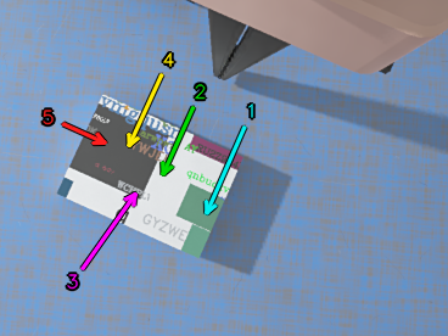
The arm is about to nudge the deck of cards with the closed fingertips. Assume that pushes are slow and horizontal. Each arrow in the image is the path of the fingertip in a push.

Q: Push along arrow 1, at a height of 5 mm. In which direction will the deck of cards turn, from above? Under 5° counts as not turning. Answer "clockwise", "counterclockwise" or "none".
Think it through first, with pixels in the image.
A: The push goes from [244, 127] to [206, 212].
In the image, it goes mostly down.
The center of mass is at [150, 176].
The push's line passes right of the center of mass.
Pushing down, right of the center of mass, turns it clockwise.
Answer: clockwise
